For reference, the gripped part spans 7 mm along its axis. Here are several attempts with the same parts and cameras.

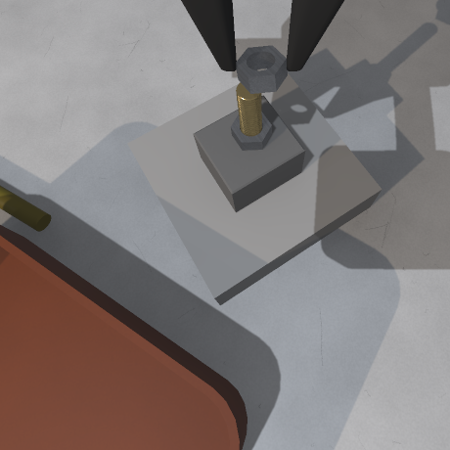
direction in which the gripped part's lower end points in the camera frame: [0.10, 0.62, 0.78]

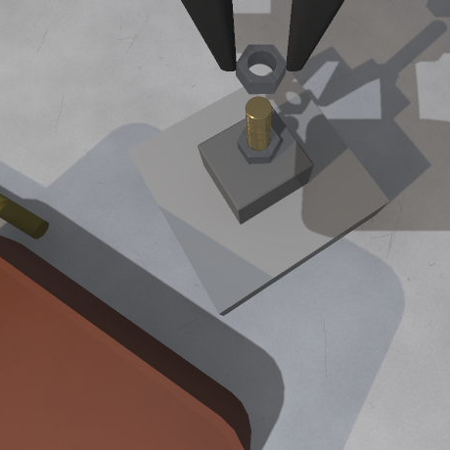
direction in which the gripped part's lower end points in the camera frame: [-0.06, 0.39, 0.92]

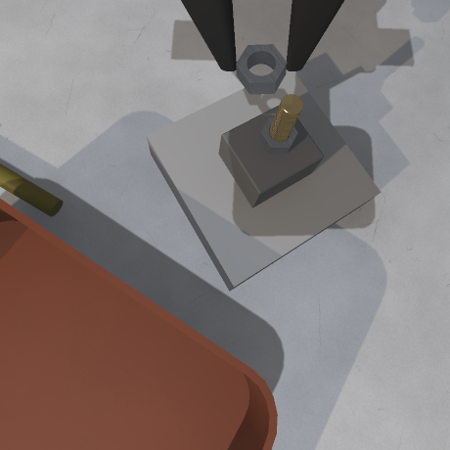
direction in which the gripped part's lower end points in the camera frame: [0.00, 0.39, 0.92]

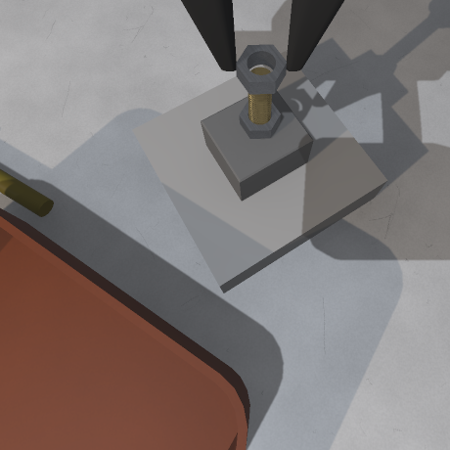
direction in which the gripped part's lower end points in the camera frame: [0.00, 0.42, 0.91]

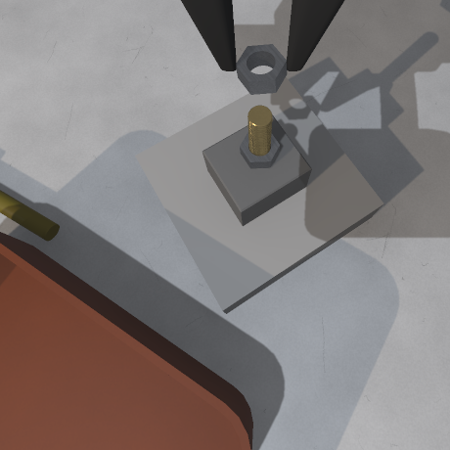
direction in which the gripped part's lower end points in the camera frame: [0.08, 0.46, 0.88]

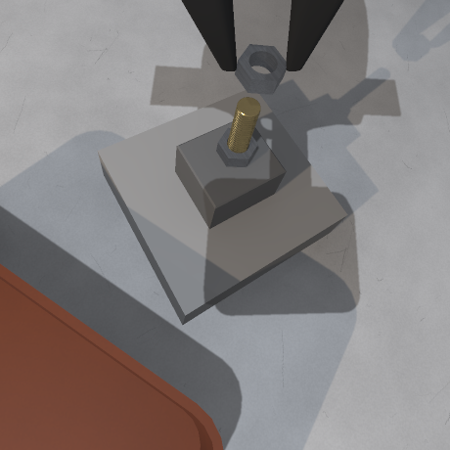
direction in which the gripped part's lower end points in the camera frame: [-0.18, 0.48, 0.85]

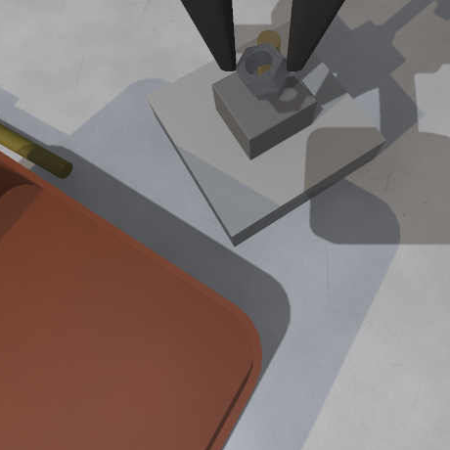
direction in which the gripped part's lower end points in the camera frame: [0.30, 0.42, 0.86]
